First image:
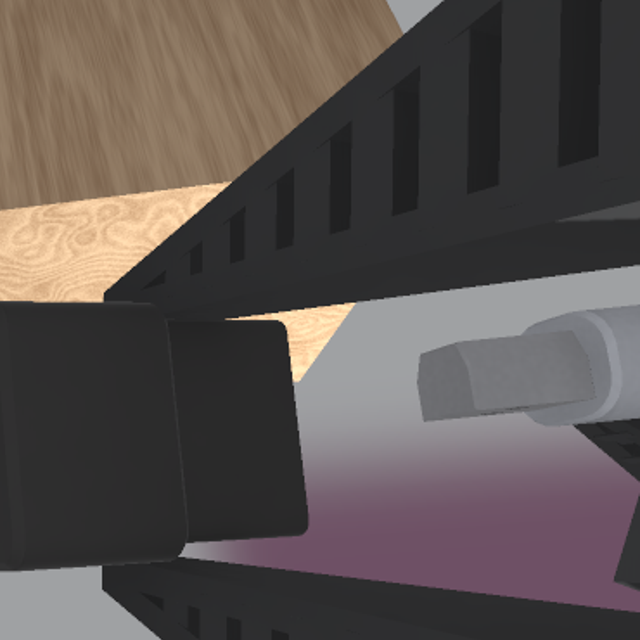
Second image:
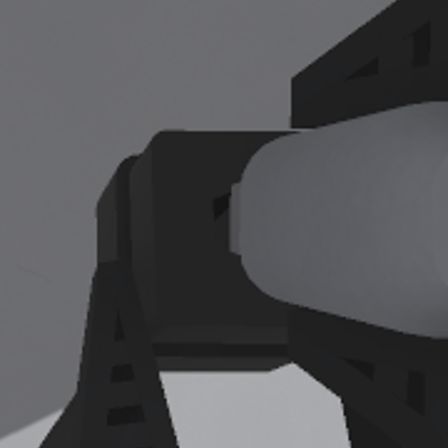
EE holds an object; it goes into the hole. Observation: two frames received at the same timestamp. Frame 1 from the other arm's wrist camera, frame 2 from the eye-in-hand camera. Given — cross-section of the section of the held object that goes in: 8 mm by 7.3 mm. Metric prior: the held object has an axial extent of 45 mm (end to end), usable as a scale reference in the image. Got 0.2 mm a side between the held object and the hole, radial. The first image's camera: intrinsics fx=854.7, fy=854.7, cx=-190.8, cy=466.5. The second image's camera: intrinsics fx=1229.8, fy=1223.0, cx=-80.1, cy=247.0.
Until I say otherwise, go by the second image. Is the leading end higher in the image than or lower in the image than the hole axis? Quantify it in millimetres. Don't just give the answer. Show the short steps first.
Leading end at [273, 218], hole at [250, 227]
Gap along the axis ≈ 23.6 mm
Pushed straight in, it lands at [207, 272]
Its miss has a component of 45.4 px toward the bottom of the picture
Scale that way ≈ 9.32 px/mm
Offset = 45.4 / 9.32 = 4.9 mm
Final answer: 4.9 mm lower
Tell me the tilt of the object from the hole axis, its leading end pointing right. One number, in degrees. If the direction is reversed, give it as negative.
2
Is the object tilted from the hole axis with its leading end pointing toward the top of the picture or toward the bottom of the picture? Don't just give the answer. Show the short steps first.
Leading end at [273, 218]
30 mm back along its center line: [399, 219]
If it were straight, that would be at [415, 103]
The difference has a component of 112.3 px toward the bottom of the picture
At about 15.71 px/mm, that's 112.3 / 15.71 = 7.1 mm
Its rear end leans asin(7.1 / 30) = 14° that way, so its leading end points toward the top of the picture
Final answer: up
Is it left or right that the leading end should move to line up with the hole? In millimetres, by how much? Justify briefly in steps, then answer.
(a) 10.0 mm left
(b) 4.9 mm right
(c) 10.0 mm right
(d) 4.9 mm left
Leading end at [273, 218], hole at [250, 227]
Gap along the axis ≈ 23.6 mm
Pushed straight in, it lands at [207, 272]
Its miss has a component of 46.4 px left
Scale that way ≈ 9.55 px/mm
Offset = 46.4 / 9.55 = 4.9 mm
Final answer: b
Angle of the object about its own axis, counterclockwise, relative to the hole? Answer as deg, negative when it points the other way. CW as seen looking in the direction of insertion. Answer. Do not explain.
0
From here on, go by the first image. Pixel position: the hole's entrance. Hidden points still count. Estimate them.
[219, 440]
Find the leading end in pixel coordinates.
[442, 382]
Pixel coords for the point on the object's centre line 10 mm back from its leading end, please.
[538, 372]
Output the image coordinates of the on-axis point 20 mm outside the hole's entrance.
[379, 435]
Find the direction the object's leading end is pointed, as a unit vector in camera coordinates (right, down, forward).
[-0.99, 0.10, 0.01]
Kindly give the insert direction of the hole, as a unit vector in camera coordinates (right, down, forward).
[-0.97, 0.03, -0.22]
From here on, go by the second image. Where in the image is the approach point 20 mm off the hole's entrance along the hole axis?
[312, 175]
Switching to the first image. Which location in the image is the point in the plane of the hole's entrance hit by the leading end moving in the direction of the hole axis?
[248, 385]
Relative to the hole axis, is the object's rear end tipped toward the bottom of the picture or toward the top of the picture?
up
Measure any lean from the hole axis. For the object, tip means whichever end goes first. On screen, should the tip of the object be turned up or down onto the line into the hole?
up
